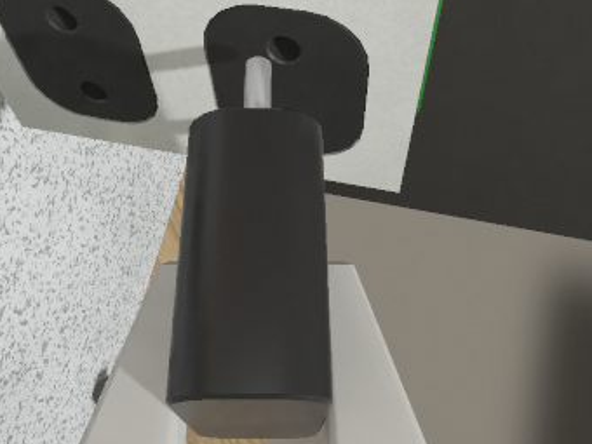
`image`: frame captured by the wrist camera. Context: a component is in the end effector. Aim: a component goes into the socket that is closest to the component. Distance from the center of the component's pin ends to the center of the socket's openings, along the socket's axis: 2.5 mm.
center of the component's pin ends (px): (260, 97)
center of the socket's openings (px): (286, 89)
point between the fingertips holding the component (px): (257, 267)
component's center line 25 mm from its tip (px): (257, 219)
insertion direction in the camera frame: [0.24, -0.80, 0.54]
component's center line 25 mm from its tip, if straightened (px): (219, 208)
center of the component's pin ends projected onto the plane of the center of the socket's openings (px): (263, 87)
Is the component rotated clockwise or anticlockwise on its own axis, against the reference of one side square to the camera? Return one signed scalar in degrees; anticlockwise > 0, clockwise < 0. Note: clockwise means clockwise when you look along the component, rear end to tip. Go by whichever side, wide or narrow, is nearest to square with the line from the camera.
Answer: 2
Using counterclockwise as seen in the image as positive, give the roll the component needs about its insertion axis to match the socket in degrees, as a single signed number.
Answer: 4
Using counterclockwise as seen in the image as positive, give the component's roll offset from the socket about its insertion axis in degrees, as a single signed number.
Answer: -4
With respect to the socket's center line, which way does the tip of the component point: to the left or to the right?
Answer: left
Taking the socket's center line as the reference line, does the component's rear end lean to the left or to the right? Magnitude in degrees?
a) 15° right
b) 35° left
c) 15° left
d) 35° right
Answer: a
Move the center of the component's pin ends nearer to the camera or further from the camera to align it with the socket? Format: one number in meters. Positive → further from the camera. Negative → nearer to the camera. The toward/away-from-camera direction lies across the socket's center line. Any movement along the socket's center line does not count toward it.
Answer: -0.0016
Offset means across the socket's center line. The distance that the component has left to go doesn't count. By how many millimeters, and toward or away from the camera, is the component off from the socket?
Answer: 1.6 mm away from the camera.
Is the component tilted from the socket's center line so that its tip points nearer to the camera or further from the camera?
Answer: nearer
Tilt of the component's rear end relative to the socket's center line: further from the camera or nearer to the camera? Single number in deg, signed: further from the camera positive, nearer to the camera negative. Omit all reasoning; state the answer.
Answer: 2
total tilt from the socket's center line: 15°
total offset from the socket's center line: 0.0044 m
